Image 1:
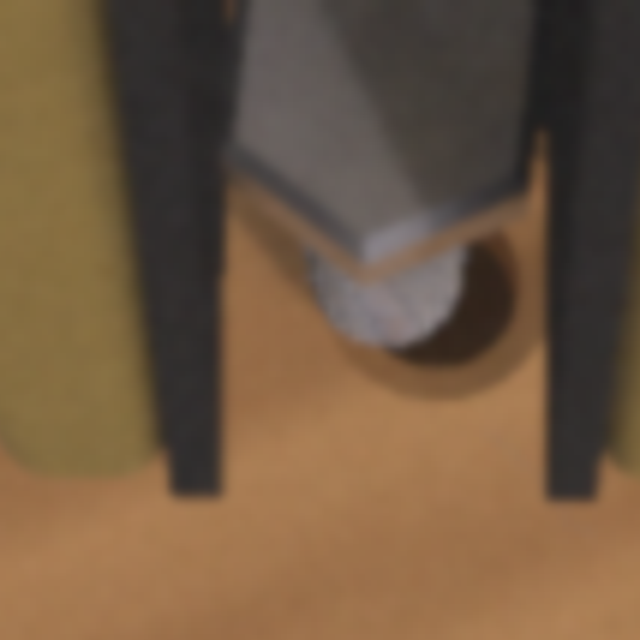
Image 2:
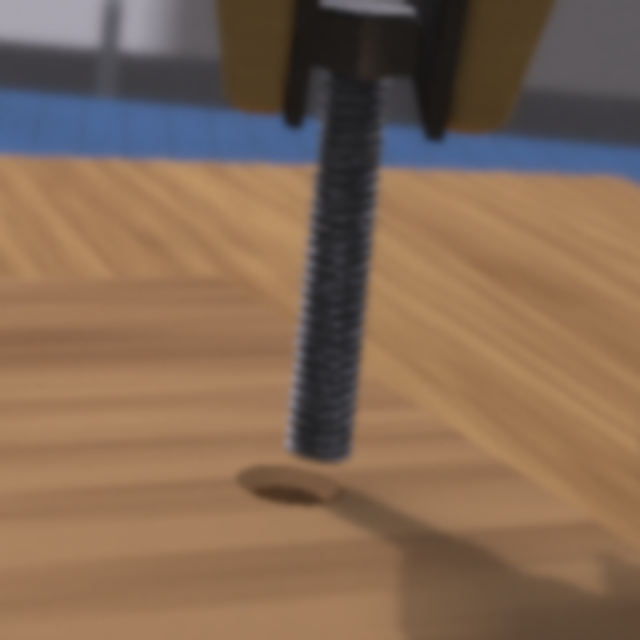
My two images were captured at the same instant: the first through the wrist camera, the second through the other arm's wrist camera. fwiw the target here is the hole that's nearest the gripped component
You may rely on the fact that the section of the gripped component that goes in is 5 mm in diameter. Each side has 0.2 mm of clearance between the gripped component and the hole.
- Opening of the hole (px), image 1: (437,278)
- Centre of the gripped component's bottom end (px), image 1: (384,268)
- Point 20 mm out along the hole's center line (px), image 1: (447,175)
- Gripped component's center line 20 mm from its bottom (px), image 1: (384,161)
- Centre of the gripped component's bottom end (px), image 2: (317,453)
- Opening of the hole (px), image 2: (290,484)
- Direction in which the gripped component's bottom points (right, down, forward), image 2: [-0.09, 0.99, 0.10]
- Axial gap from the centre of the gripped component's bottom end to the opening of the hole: 0.25 cm
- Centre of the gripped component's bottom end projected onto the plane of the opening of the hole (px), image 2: (314,486)
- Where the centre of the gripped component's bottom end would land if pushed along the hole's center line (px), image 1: (384,280)
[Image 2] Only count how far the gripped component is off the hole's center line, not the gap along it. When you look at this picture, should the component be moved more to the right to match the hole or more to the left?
left
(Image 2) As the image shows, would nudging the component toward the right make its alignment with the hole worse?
Yes
